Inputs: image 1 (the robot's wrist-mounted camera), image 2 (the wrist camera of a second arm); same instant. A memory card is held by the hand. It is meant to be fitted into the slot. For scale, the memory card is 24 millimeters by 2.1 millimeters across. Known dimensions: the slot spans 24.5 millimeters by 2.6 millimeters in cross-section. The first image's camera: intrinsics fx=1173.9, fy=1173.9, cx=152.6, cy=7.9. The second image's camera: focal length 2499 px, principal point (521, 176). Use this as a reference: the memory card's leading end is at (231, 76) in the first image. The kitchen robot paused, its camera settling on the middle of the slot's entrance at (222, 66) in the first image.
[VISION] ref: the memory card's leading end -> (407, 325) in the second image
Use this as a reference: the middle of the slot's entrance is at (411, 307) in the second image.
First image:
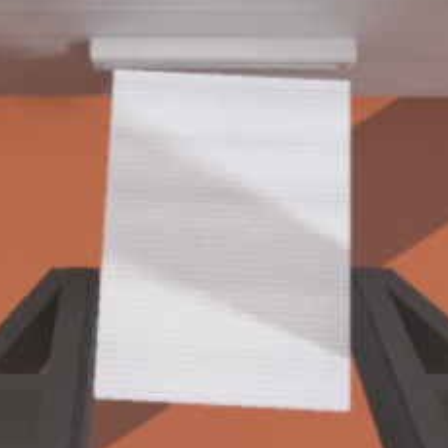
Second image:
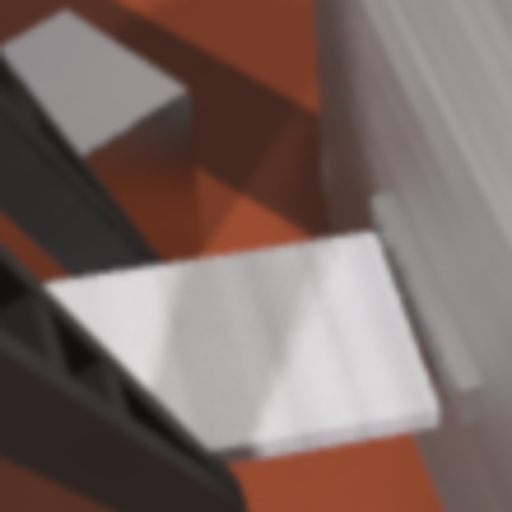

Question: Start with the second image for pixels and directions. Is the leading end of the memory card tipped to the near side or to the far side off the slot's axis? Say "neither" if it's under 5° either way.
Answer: neither
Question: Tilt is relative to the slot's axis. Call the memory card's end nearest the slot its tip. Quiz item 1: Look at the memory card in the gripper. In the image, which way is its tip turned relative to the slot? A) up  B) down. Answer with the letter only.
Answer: B
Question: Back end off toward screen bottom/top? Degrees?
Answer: Toward screen top, 3°
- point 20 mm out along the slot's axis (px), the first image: (225, 267)
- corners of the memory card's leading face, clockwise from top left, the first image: (114, 68), (349, 79), (346, 84), (115, 73)
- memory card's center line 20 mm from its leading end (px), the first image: (224, 275)
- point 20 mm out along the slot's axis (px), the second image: (200, 356)
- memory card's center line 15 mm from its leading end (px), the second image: (247, 352)
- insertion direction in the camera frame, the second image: [0.94, -0.21, 0.26]
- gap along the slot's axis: 0.08 cm
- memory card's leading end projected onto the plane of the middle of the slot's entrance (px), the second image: (415, 323)
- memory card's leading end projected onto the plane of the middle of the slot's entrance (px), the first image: (231, 69)
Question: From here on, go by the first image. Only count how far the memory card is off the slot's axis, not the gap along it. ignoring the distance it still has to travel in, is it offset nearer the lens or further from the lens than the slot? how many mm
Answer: further from the lens, 1.2 mm
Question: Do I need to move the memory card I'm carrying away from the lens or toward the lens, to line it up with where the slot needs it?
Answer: I need to move it toward the lens.
